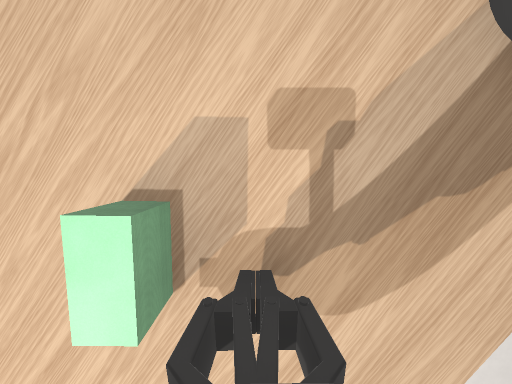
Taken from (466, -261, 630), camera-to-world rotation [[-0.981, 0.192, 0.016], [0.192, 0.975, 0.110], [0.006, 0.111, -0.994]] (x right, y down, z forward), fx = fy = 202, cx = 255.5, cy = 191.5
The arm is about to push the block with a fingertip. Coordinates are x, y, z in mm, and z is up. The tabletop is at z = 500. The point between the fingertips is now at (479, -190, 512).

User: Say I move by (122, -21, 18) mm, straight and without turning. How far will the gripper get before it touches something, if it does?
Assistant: About 31 mm

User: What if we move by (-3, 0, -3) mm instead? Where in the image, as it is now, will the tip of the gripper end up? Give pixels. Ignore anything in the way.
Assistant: (261, 282)
